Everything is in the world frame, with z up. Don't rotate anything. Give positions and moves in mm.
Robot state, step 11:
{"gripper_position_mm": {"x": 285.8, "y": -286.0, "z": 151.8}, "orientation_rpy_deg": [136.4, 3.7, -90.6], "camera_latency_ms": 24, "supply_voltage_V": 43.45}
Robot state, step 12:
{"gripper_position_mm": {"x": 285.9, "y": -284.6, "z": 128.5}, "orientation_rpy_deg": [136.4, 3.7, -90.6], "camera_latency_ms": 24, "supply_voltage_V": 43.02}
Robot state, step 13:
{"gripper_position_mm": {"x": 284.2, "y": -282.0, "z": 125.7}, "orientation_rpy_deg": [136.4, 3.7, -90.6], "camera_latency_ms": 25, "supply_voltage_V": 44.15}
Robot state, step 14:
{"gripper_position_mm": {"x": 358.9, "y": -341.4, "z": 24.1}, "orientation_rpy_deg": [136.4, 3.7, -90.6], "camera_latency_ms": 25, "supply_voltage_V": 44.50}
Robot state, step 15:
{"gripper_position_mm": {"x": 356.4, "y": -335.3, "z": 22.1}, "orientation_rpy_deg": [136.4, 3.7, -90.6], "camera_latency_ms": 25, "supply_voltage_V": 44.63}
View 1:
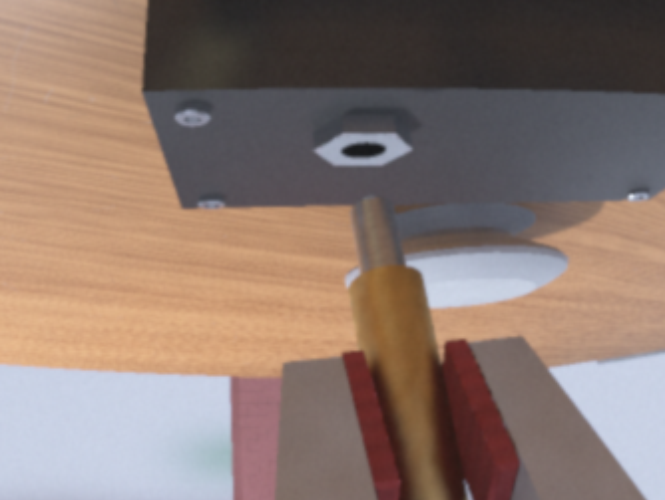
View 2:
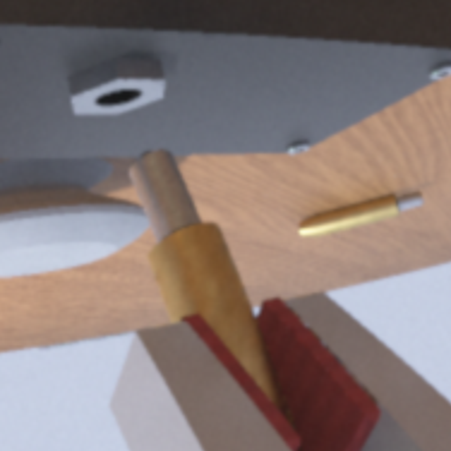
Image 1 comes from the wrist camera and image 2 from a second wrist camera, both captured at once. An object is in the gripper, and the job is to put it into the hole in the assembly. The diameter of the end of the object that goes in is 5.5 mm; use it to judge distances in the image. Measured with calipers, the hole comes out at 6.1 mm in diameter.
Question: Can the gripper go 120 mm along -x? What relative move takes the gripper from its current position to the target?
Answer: {"x": -120.0, "y": 0.0, "z": 0.0}

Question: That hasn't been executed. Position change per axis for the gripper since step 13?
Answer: {"x": 72.2, "y": -53.3, "z": -103.6}

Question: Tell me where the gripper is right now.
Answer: {"x": 356.4, "y": -335.3, "z": 22.1}

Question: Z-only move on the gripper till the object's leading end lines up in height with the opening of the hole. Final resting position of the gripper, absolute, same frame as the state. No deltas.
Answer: {"x": 356.4, "y": -335.3, "z": 13.3}

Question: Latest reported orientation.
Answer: [136.4, 3.7, -90.6]
